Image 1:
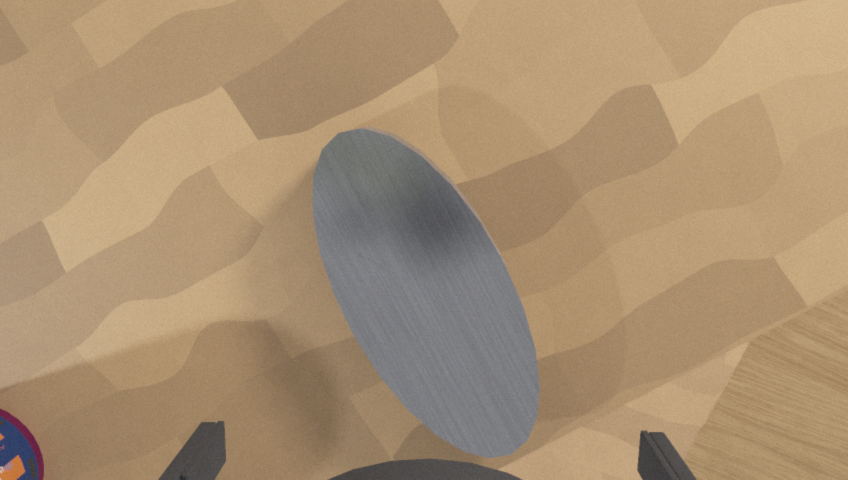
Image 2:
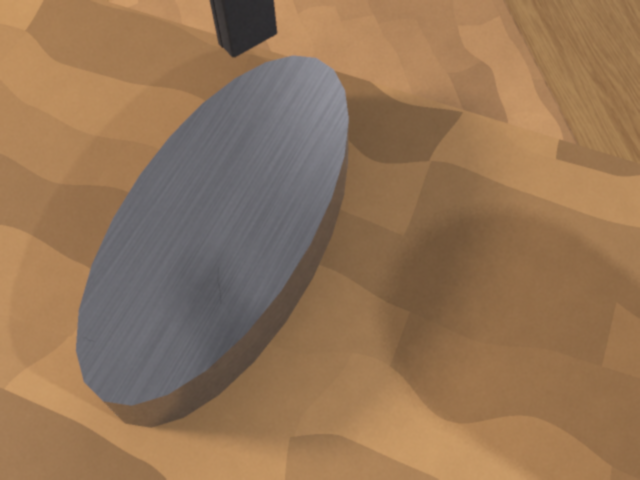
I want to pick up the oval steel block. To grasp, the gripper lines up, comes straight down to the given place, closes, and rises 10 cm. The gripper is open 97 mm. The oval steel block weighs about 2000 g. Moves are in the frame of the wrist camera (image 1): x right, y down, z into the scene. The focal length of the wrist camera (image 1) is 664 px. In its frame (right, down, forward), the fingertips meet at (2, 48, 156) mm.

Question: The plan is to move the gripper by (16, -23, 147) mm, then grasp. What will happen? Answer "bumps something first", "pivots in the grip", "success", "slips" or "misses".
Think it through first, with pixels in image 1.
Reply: Open fingertips: (357, 294) and (569, 298)
Their height above the table: 11 mm
Way in: a finger hits the oval steel block at (351, 294).
Answer: bumps something first

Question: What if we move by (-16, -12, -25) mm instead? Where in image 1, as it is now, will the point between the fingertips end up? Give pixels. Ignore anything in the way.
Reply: (349, 422)
